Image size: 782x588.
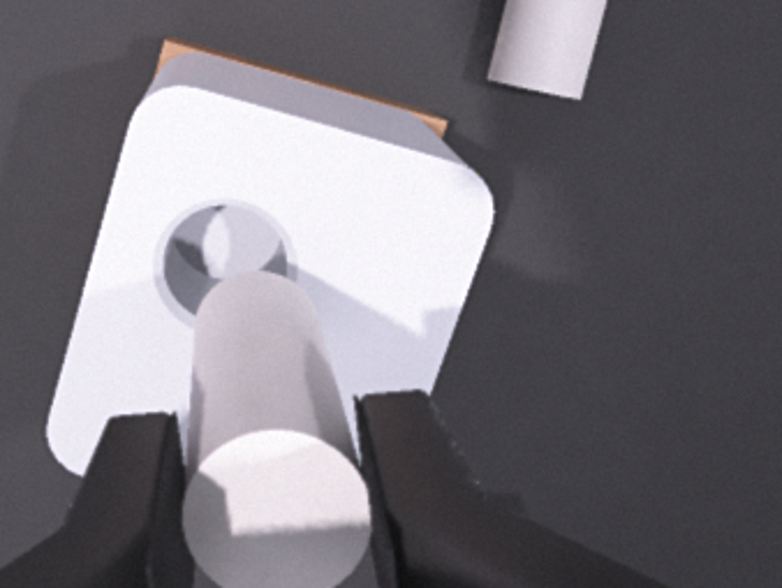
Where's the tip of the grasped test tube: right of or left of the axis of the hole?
right
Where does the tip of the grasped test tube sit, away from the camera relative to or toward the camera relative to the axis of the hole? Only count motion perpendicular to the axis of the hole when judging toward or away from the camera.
away
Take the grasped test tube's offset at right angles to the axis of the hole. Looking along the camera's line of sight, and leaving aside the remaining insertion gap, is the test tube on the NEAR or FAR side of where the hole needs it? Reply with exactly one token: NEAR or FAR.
FAR
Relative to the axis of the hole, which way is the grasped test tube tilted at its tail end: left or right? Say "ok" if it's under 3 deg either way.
ok
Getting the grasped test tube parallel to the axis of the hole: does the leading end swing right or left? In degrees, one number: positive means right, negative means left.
1
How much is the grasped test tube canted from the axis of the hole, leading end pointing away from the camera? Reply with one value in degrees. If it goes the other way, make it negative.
1
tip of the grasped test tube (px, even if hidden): (256, 328)
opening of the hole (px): (224, 268)
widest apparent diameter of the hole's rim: 126 px
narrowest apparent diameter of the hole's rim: 119 px
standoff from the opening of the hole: 12.0 mm
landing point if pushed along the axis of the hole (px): (255, 304)
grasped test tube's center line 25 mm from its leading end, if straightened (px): (259, 390)
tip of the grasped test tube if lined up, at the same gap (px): (223, 290)
